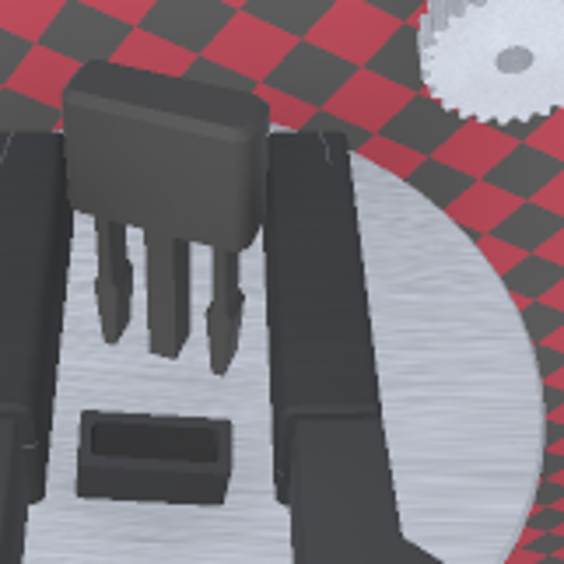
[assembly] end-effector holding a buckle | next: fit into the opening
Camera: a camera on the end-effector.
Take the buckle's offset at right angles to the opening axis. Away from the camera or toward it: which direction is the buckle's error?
Toward the camera.
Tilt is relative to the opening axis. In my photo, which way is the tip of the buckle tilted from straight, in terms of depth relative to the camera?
Toward the camera
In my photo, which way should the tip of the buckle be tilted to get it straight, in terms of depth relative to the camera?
Away from the camera
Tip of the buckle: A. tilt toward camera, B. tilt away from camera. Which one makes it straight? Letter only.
B
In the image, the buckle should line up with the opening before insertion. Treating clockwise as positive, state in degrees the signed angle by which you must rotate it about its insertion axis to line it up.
-20°
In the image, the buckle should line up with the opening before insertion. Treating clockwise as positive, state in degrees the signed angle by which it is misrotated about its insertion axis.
+20°
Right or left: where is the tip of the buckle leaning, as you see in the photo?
right
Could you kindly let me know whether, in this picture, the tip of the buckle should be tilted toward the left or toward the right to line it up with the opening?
The tip should be tilted toward the left.
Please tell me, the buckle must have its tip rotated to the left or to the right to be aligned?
To the left.
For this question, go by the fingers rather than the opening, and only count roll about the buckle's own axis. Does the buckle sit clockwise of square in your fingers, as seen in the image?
Yes
